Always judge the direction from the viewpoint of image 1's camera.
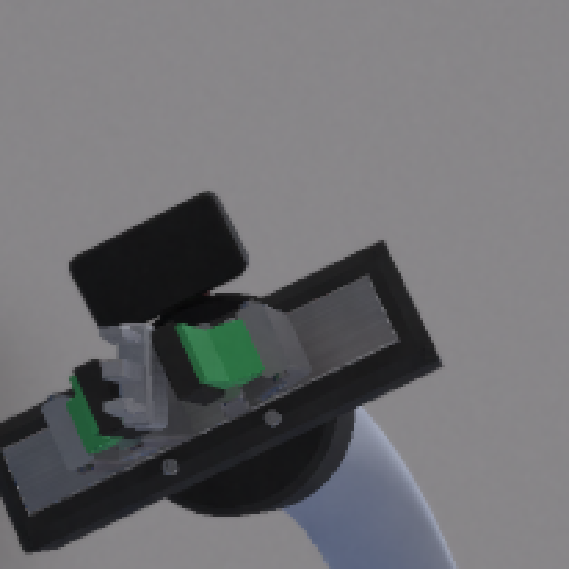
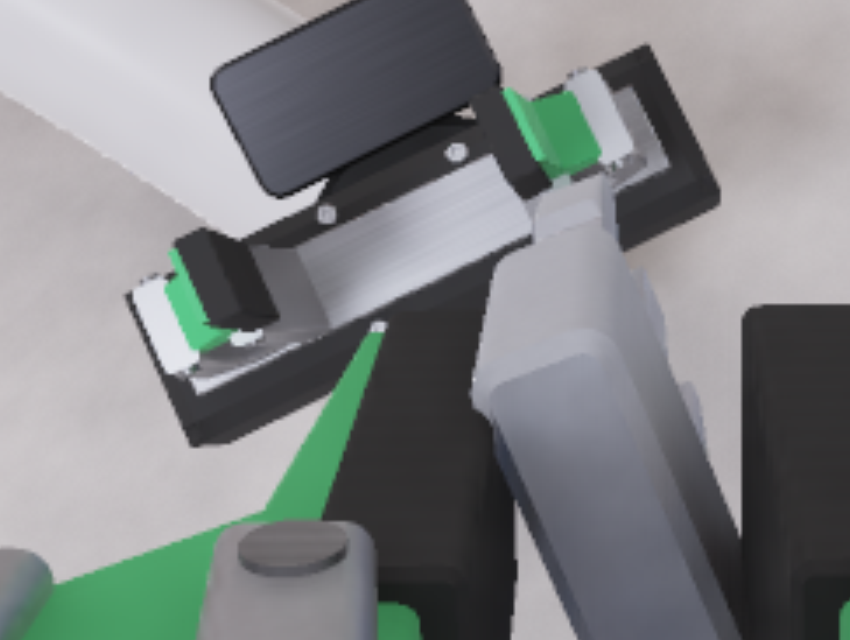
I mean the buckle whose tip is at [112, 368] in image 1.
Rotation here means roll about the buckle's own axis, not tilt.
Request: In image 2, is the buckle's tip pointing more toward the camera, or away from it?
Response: away
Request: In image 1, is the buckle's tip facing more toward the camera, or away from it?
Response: toward
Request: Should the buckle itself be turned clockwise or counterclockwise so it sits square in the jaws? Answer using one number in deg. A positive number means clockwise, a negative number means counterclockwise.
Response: -21
